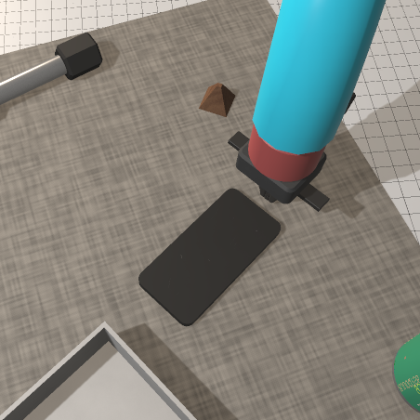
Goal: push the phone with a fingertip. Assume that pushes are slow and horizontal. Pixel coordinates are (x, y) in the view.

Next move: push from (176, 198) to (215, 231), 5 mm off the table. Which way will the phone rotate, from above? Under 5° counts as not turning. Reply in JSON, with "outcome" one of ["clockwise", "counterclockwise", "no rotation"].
{"outcome": "clockwise"}
